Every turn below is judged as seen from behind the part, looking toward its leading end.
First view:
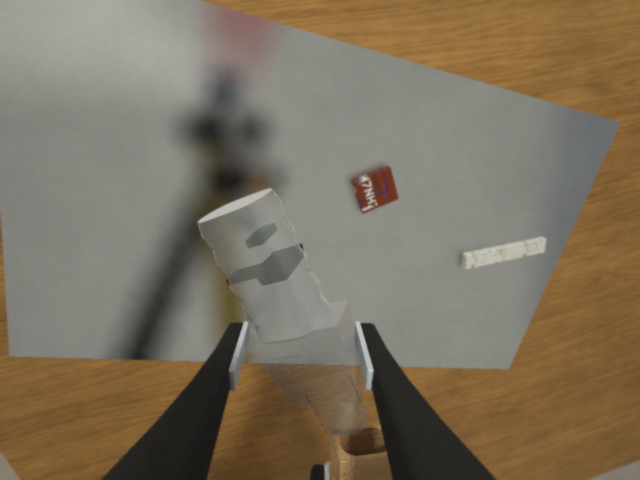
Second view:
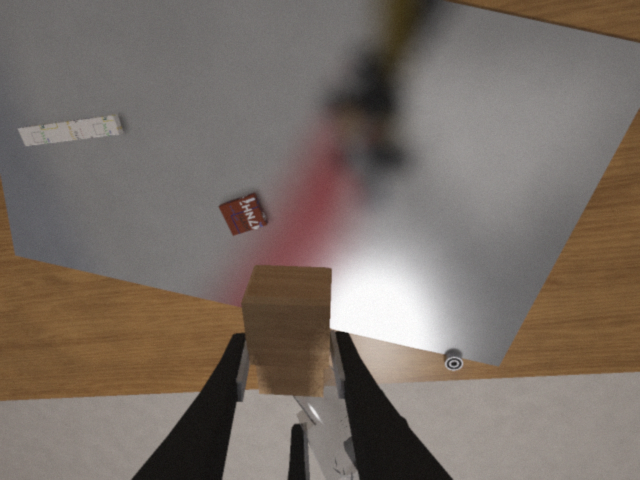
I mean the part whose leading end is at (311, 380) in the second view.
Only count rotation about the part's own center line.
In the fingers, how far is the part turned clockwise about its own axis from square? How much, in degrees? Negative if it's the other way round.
22
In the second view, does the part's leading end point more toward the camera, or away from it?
Toward
